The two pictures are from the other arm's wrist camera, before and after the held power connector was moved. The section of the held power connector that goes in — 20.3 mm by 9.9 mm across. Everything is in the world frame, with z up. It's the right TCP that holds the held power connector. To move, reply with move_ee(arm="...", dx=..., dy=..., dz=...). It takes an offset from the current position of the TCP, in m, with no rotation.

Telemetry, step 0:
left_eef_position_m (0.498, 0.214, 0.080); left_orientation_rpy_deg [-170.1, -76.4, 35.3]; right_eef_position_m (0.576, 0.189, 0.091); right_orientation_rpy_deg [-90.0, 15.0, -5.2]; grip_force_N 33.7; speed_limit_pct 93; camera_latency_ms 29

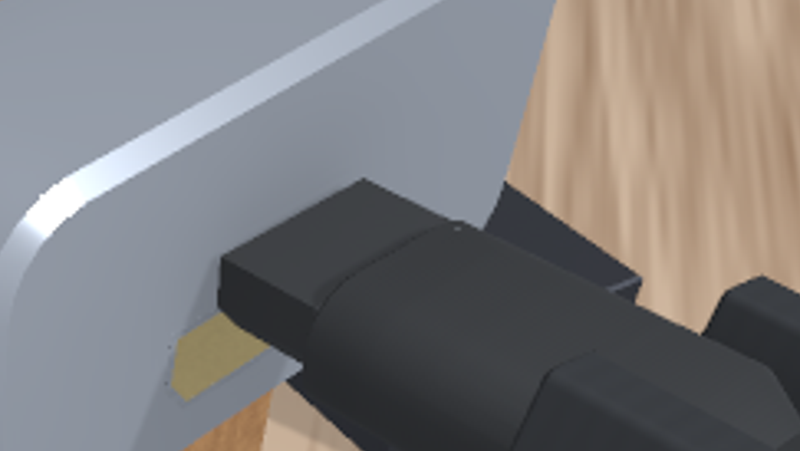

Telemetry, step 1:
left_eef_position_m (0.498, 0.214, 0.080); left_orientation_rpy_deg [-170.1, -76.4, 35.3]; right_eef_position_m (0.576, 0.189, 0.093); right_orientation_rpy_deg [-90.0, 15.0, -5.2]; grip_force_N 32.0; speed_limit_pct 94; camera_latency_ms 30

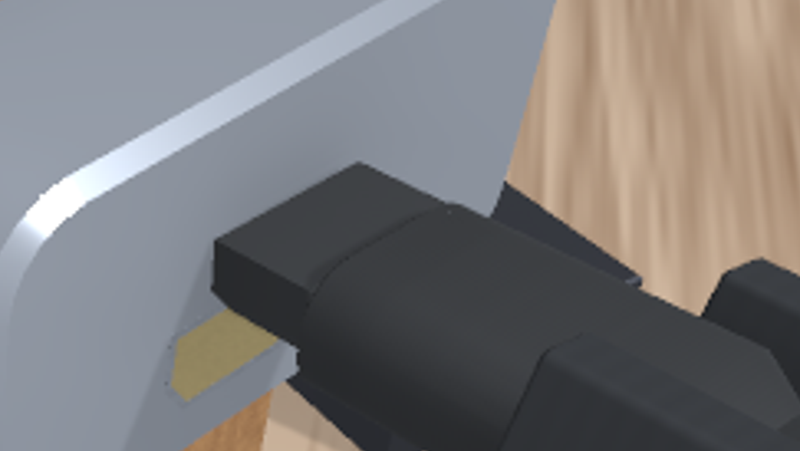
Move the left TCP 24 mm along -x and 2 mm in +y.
move_ee(arm="left", dx=-0.024, dy=0.002, dz=0.000)
